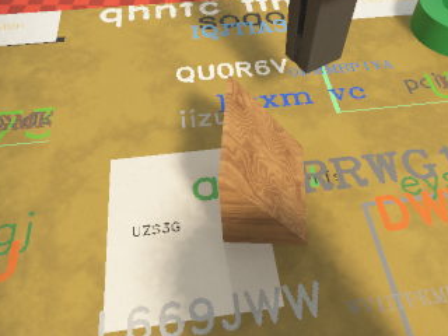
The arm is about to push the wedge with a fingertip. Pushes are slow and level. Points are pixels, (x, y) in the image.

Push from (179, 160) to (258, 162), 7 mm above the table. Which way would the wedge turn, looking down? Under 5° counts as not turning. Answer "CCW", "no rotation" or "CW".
CW
